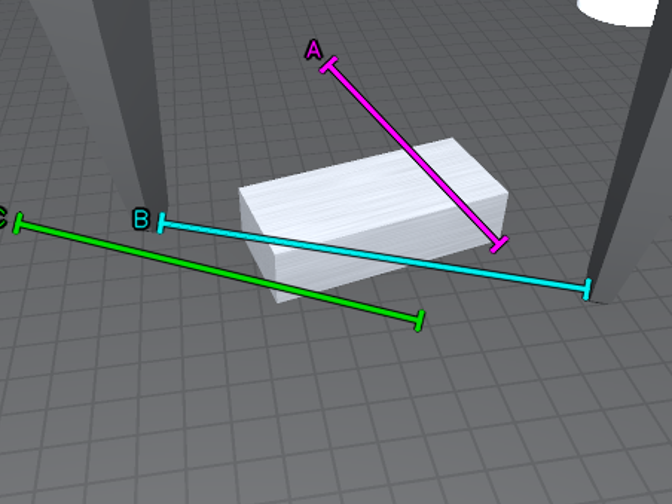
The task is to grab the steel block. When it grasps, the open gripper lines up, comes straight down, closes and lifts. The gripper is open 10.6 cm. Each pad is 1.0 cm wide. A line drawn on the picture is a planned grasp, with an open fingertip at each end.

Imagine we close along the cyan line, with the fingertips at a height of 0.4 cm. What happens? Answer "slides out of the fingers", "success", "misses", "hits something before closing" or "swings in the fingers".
success
